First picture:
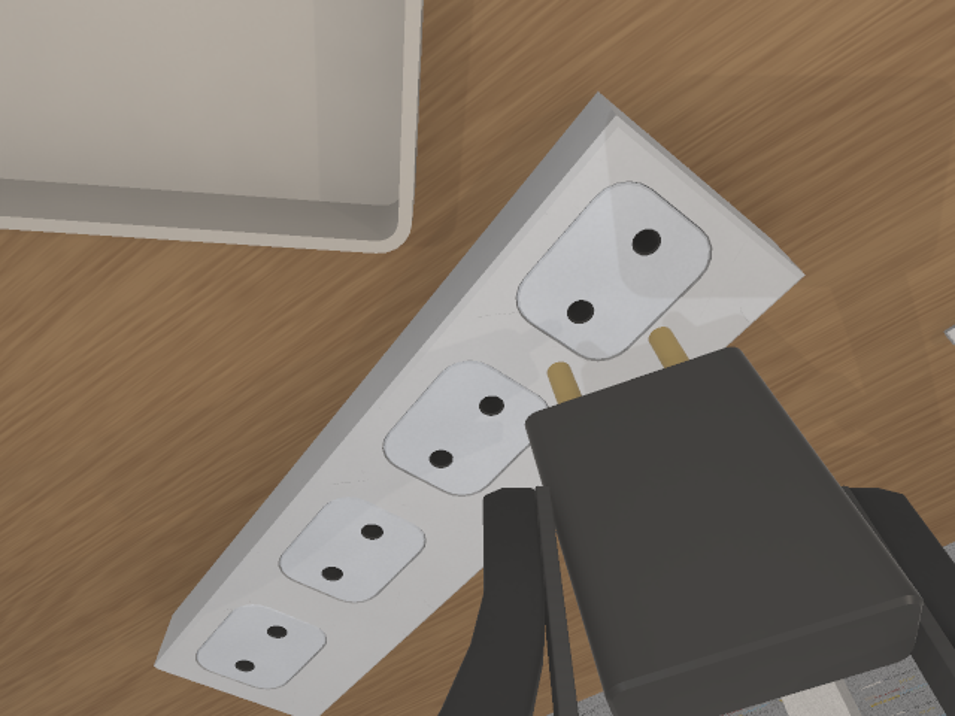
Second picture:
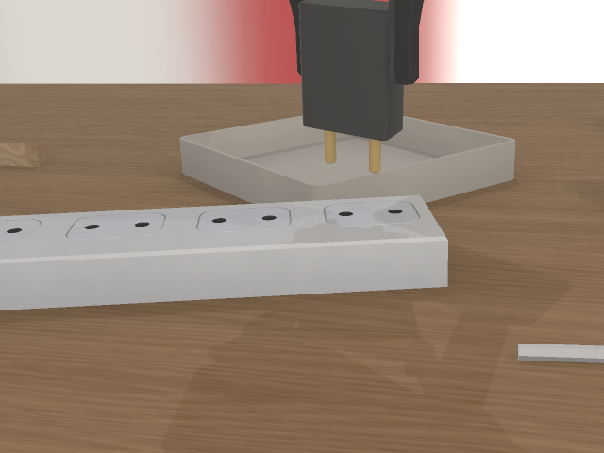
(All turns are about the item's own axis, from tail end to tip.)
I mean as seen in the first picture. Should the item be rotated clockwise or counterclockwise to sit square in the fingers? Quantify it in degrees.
17.4° clockwise
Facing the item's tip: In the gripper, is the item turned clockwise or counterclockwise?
Clockwise
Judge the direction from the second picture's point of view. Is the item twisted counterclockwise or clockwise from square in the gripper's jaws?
Counterclockwise
